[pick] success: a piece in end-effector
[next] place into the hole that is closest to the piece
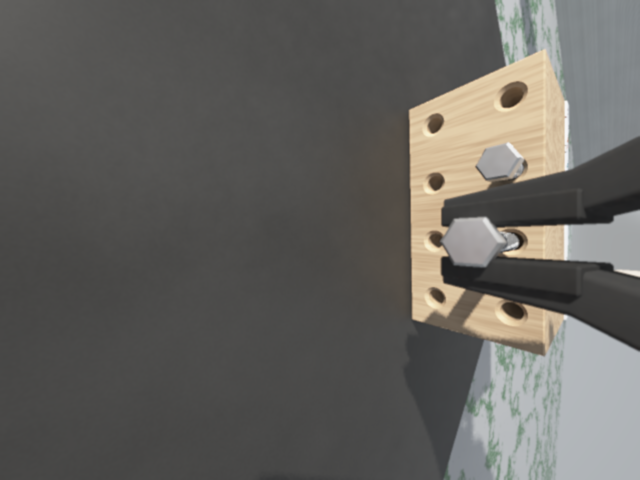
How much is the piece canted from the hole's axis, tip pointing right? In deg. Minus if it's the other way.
-4
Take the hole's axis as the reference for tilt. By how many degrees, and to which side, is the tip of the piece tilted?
4° to the left
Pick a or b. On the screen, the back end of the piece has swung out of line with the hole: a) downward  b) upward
b
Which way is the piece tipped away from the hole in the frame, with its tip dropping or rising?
dropping
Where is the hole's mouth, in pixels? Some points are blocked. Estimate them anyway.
(510, 241)
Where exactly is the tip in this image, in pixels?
(506, 242)
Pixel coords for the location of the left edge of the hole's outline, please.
(498, 241)
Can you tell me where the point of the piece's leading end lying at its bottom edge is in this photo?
(506, 251)
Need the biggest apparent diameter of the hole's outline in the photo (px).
24
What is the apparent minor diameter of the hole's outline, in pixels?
19
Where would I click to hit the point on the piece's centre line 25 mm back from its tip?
(493, 242)
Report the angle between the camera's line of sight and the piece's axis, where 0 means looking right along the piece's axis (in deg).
8
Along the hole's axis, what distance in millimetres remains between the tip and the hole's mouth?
Hard to tell from nearly end-on: roughly 0 to 13 mm. A side view would help.
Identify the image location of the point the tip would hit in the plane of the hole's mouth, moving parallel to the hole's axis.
(510, 241)
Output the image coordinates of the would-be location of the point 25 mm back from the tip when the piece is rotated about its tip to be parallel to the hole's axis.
(487, 245)
